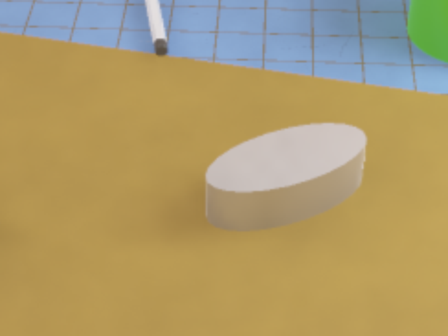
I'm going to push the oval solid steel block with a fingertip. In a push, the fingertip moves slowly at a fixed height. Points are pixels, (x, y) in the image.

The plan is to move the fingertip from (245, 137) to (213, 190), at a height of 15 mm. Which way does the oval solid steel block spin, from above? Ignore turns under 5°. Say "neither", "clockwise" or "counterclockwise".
counterclockwise

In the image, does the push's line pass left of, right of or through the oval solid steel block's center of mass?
Left of it
